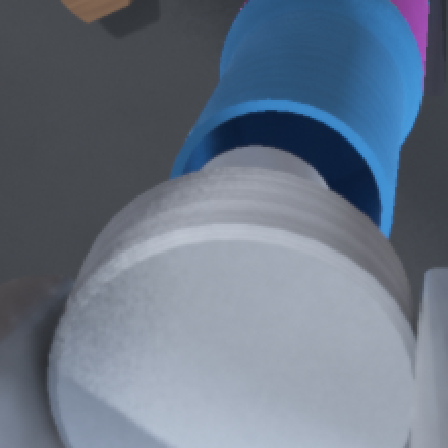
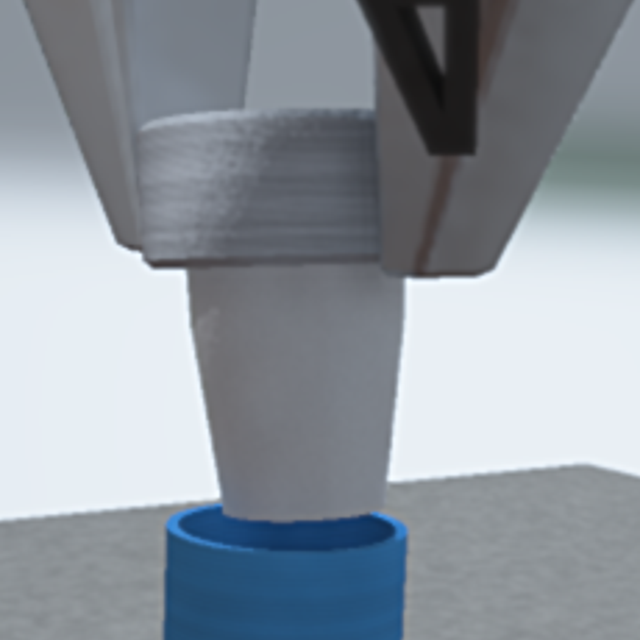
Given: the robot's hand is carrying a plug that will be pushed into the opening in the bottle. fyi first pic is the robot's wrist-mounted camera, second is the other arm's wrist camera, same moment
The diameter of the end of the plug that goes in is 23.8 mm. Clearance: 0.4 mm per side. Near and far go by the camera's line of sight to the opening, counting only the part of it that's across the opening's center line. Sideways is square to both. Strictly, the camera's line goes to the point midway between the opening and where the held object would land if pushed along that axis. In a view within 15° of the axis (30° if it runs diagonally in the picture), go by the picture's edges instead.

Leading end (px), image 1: (260, 218)
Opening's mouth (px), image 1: (280, 209)
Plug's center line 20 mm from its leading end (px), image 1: (252, 291)
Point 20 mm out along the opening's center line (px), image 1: (257, 280)
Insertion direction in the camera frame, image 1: [-0.01, -0.52, 0.85]
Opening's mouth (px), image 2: (288, 525)
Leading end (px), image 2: (304, 508)
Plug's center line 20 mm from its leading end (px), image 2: (298, 329)
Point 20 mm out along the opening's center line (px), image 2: (294, 349)
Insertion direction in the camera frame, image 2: [-0.05, 0.99, 0.15]
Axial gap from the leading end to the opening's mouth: 2.3 mm
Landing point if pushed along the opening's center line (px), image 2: (303, 528)
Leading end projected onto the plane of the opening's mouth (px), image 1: (263, 211)
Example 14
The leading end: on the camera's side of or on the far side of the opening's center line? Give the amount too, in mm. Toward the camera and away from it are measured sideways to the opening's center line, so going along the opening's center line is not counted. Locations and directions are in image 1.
1.1 mm to the far side
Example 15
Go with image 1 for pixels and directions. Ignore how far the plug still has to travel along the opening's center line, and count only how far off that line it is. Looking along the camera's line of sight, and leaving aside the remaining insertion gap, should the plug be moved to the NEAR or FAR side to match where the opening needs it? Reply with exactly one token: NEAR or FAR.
NEAR
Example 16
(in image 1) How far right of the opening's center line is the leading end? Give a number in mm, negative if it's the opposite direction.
-1.9
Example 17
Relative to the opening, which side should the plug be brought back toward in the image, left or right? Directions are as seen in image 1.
Right
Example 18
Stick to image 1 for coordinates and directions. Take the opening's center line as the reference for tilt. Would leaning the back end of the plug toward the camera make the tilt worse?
Yes
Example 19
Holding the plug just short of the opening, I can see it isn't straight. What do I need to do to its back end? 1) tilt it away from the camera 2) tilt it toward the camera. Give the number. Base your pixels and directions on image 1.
1
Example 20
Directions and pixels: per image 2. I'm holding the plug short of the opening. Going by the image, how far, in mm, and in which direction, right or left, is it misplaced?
1.8 mm, right
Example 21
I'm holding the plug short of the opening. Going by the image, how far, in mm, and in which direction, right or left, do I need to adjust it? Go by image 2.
1.8 mm, left
